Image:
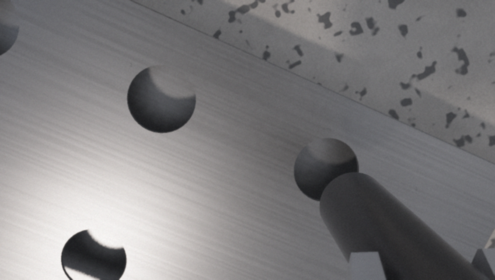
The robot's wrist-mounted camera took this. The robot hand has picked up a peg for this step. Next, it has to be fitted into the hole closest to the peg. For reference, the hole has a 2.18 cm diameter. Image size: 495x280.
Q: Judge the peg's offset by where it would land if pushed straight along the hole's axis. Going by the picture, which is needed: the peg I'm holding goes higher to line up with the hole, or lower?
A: higher
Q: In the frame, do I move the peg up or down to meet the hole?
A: up
